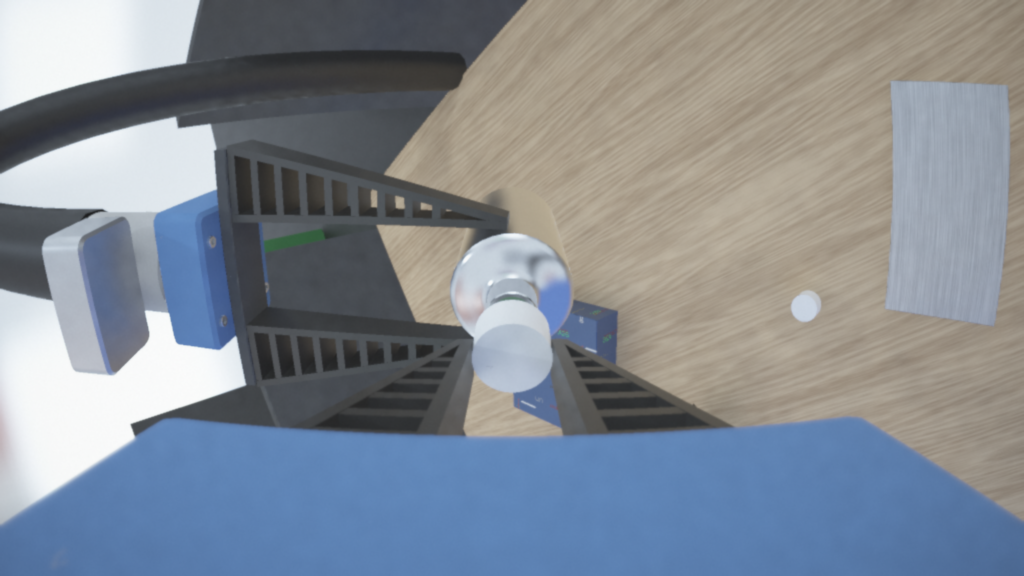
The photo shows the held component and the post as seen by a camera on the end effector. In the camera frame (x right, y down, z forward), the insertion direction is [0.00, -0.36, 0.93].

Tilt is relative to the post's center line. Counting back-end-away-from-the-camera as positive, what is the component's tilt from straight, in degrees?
2.8 degrees

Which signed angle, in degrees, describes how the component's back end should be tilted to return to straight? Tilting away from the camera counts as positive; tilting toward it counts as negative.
-2.8°

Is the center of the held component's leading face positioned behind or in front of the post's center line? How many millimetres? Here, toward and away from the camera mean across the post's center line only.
3.2 mm in front

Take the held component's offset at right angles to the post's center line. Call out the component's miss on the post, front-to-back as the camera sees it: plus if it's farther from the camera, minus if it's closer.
-3.2 mm

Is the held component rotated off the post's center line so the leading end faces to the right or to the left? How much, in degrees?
0.1° left

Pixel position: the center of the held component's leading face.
[512, 333]

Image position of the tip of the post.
[511, 316]

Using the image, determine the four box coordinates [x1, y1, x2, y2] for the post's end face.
[485, 292, 538, 340]

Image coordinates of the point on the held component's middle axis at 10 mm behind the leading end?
[512, 350]

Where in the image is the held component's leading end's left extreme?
[475, 333]

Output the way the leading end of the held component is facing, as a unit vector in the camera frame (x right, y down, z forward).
[0.00, -0.41, 0.91]

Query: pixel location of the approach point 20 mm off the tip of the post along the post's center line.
[511, 344]

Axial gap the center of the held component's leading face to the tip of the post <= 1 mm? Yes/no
No

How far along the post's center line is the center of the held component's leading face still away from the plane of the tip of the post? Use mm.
18.9 mm

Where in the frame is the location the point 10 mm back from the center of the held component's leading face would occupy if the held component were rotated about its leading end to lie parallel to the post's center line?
[512, 348]

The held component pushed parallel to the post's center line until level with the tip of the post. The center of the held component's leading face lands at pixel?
[512, 308]
